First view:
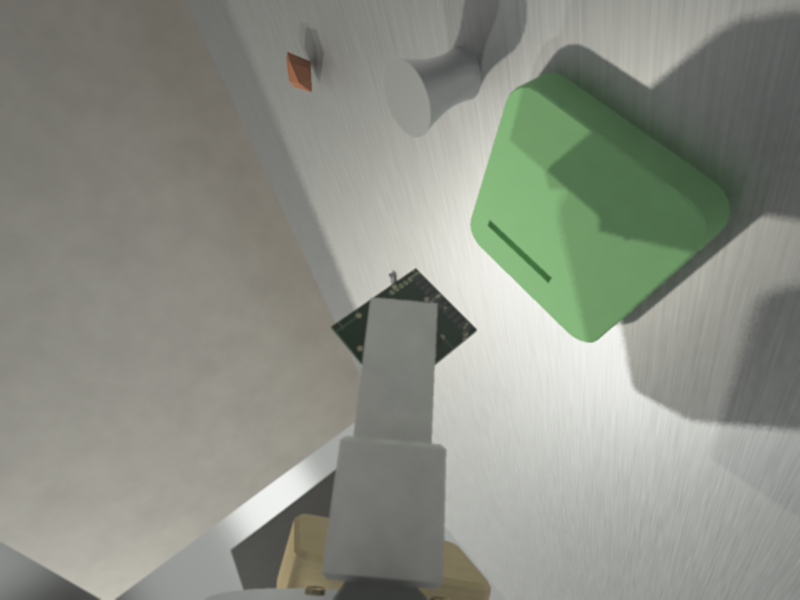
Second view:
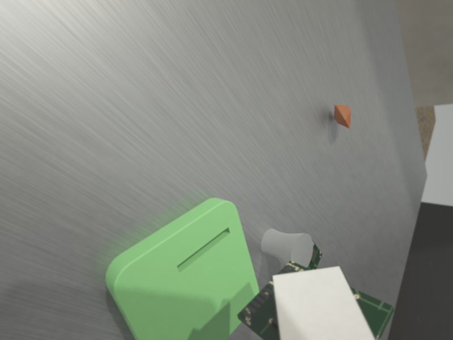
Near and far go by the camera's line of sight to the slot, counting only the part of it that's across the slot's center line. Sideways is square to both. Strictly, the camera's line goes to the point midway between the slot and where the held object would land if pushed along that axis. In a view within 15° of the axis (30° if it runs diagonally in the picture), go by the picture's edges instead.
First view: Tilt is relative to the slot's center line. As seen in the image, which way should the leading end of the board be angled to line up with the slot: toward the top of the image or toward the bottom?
bottom
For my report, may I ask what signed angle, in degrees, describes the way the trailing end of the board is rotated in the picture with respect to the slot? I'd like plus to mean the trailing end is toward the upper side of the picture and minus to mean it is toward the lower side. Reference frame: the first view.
-2°
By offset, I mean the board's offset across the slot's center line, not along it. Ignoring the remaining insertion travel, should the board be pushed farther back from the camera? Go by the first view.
Yes.
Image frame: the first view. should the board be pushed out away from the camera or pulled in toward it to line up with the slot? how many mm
pushed out away from the camera, 3 mm
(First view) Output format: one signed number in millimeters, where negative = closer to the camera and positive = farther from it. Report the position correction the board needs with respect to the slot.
3
